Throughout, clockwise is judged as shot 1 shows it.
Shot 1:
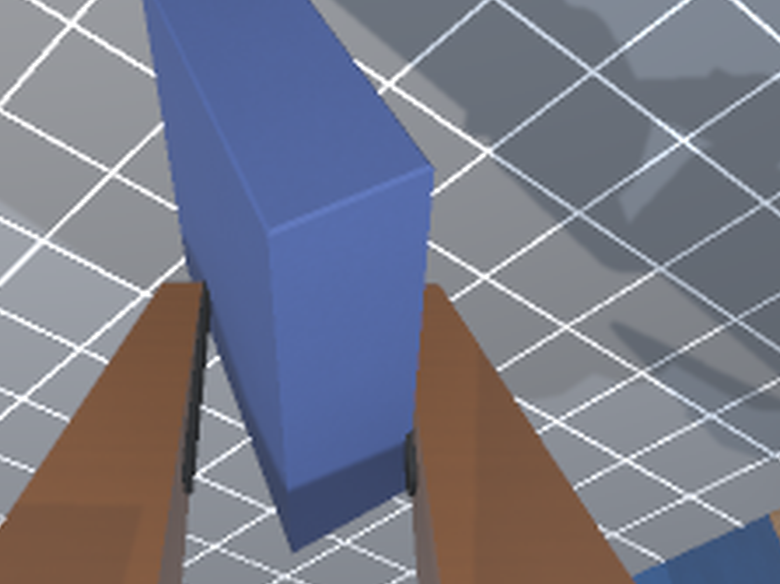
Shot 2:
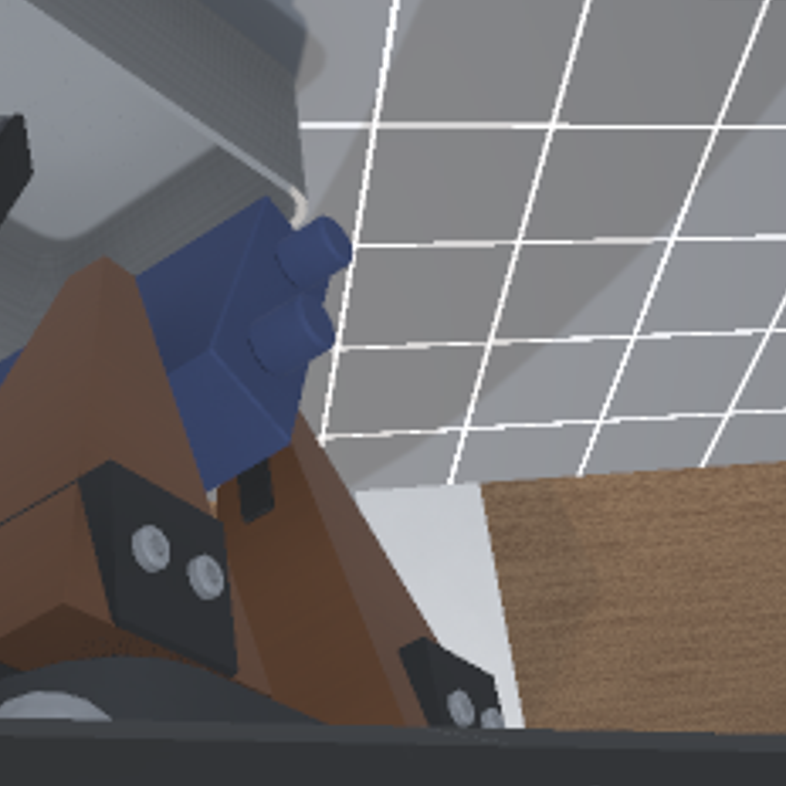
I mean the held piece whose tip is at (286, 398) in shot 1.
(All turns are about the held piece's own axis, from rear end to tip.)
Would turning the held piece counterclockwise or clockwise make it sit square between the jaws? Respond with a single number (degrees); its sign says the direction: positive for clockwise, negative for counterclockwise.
25

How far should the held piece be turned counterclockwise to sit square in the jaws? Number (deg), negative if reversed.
-25
